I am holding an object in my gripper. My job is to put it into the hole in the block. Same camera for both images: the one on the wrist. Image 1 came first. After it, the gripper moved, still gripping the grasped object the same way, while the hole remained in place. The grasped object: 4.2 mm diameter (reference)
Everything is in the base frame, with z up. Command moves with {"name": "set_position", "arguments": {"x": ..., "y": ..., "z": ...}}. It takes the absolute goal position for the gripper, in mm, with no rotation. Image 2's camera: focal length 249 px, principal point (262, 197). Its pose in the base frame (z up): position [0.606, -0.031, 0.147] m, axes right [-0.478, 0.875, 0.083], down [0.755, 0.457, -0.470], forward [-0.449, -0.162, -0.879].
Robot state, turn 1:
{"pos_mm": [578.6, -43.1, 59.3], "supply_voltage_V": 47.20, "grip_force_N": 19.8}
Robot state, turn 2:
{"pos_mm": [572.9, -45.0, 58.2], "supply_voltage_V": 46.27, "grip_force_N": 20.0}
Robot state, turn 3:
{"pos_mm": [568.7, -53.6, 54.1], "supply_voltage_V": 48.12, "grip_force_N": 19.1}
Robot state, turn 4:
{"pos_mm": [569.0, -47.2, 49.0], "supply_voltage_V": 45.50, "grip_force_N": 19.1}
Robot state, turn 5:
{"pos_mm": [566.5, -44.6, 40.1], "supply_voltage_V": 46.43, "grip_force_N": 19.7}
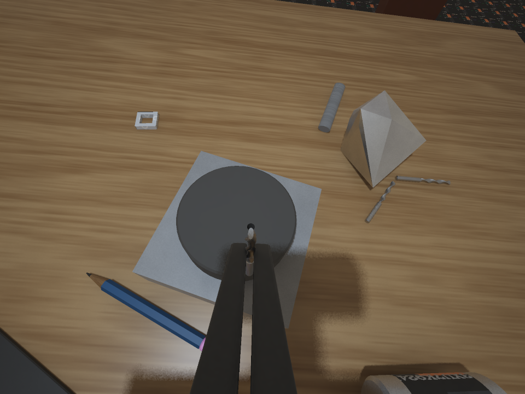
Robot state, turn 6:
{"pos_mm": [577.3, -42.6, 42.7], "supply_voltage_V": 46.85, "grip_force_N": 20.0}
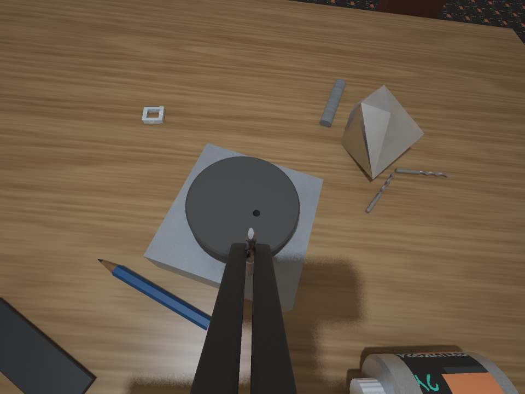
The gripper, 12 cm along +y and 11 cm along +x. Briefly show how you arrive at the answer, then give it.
Now at [577.3, -42.6, 42.7]
Move by [110.0, 120.0, 0.0]
x: 577.3 + 110.0 = 687.3
y: -42.6 + 120.0 = 77.4
z: 42.7 + 0.0 = 42.7
Final answer: {"name": "set_position", "arguments": {"x": 687.3, "y": 77.4, "z": 42.7}}
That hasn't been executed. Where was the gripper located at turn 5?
[566.5, -44.6, 40.1]
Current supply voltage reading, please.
46.85 V
